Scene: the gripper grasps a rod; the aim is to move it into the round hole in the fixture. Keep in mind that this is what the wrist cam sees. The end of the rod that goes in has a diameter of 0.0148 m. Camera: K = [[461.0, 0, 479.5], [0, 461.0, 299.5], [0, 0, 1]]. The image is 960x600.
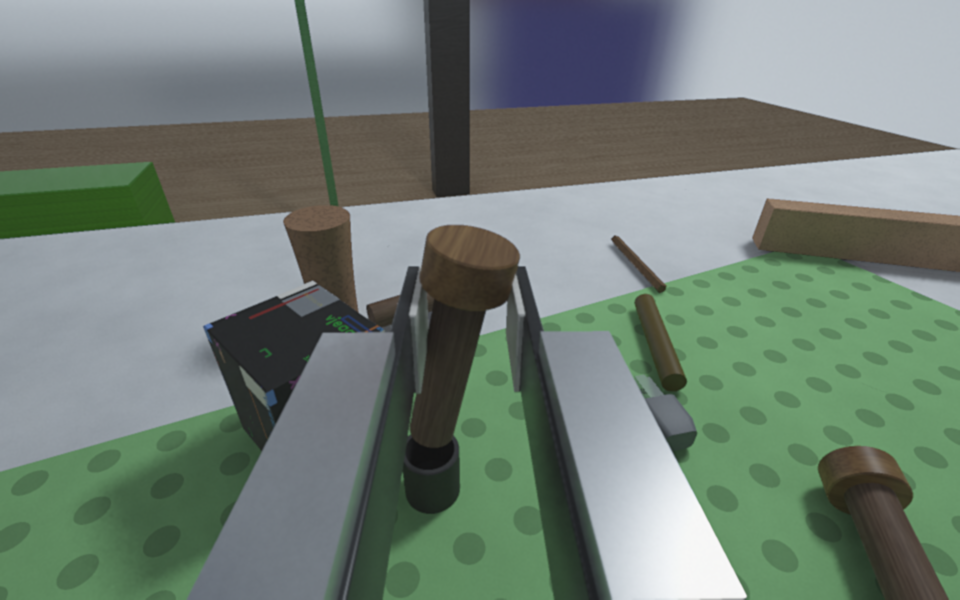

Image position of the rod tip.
[431, 429]
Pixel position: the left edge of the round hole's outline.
[405, 451]
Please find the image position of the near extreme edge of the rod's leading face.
[433, 447]
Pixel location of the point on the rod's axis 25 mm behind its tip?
[444, 372]
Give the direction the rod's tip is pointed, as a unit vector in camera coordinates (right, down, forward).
[-0.21, 0.84, 0.51]
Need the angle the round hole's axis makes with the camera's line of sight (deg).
39 degrees
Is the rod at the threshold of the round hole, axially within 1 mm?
no
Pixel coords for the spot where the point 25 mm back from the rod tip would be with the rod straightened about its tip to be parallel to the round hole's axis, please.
[428, 372]
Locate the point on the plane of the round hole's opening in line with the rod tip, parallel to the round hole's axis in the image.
[434, 461]
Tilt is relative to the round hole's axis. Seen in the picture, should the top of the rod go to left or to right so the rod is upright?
left
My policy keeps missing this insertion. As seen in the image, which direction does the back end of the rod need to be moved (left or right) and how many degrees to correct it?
Left, 12 degrees
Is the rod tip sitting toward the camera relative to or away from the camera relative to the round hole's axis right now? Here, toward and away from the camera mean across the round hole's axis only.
toward
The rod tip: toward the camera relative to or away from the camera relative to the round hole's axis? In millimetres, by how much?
toward, 5.6 mm
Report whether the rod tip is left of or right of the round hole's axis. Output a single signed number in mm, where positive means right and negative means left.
1.1
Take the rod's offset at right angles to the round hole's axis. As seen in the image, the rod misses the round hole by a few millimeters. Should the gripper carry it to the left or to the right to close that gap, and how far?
To the left, 1.1 mm
